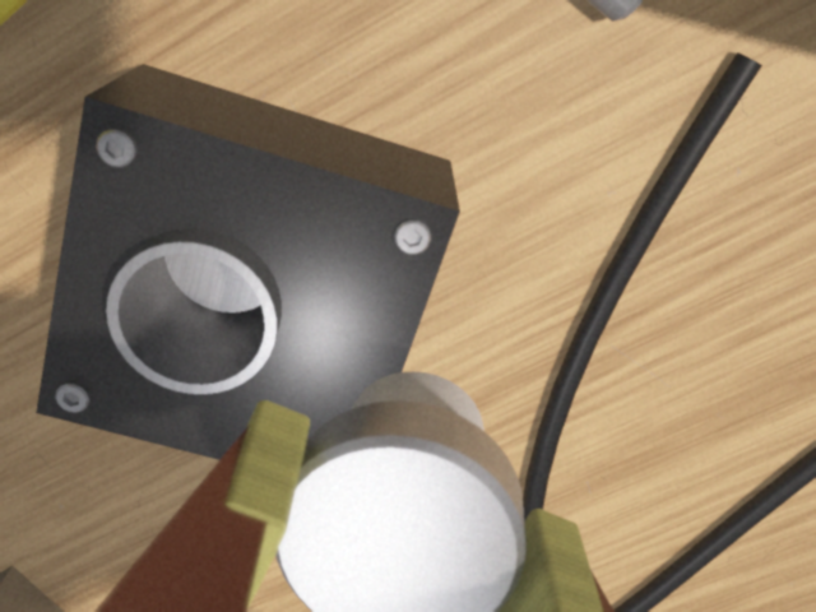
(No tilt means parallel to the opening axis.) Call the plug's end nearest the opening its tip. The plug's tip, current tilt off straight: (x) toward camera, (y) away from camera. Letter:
y
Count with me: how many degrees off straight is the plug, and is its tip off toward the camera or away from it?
1.7 degrees, away from the camera.
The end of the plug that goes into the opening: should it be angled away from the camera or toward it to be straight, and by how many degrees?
Toward the camera, 1.7°
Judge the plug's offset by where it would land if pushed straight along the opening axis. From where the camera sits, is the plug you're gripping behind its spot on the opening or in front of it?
Behind
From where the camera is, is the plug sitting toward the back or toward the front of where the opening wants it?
back
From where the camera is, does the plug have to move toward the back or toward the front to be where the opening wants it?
front
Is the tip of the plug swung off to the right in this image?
Yes.
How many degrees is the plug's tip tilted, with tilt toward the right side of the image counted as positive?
6.0°
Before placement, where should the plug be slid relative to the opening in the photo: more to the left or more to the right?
It should be slid more to the left.
